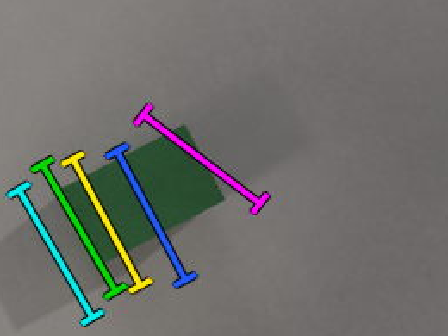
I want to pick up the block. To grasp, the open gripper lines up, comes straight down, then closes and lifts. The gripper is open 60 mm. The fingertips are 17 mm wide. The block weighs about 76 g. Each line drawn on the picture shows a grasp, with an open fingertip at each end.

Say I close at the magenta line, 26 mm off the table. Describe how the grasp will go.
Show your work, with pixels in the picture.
Open fingertips: [143, 114] and [259, 203]
Way in: clear.
The fingers overlap it by 18 mm from their tips.
They meet a corner or a slope.
That's too steep for friction to hold.
Answer: It slips out as the fingers close.
